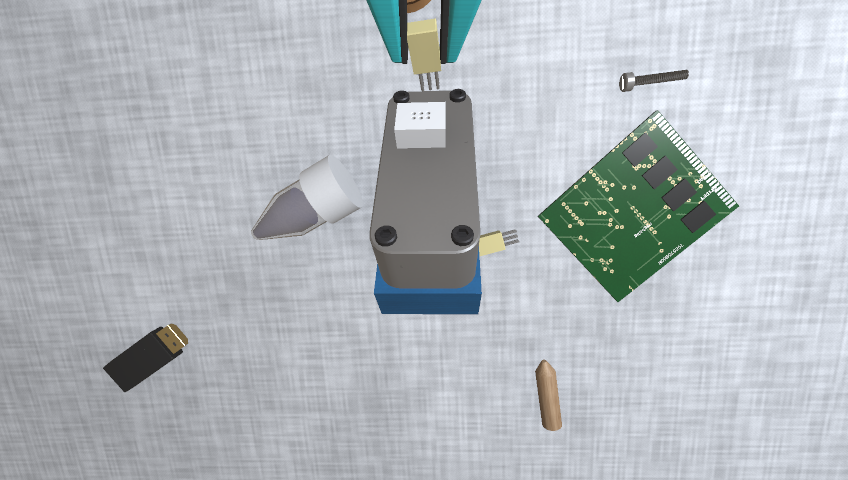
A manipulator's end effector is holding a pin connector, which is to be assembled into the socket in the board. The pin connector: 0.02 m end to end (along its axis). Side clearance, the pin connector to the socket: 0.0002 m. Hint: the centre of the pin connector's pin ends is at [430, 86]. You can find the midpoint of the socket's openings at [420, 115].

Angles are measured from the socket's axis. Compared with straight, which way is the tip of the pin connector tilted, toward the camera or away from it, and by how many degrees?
Away from the camera, 4°

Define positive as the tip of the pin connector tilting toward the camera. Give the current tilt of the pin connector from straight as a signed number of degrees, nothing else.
-4
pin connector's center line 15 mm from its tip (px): [423, 43]
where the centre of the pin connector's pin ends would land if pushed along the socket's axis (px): [431, 111]

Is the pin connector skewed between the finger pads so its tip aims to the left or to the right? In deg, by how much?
8 deg right
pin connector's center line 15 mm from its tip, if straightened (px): [428, 40]
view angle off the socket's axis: 53 deg
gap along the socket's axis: 10 mm

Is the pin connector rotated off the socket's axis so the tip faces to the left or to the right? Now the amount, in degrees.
5 deg right

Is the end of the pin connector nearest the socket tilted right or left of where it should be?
right

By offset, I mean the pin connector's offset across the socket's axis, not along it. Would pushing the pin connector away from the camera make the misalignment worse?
Yes

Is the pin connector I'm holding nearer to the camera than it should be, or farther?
It's farther than it should be.
